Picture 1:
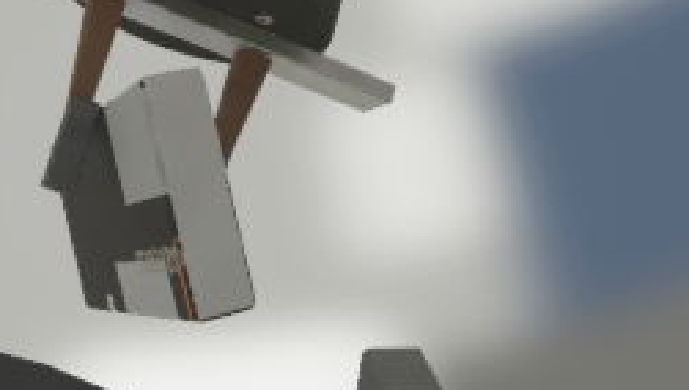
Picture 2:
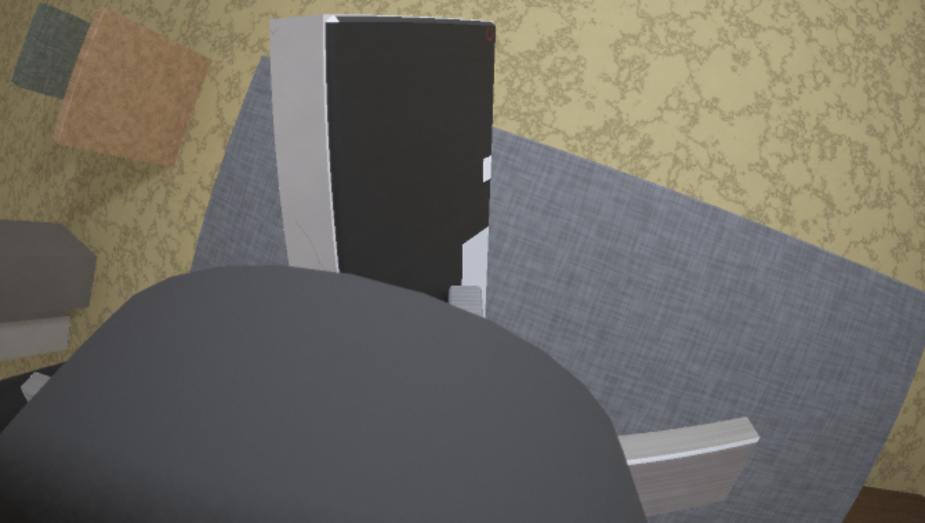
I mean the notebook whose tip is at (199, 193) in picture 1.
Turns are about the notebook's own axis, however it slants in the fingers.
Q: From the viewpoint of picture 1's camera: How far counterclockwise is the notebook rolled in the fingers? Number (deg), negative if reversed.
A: 31

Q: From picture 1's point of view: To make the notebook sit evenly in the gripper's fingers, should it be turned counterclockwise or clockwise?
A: Clockwise
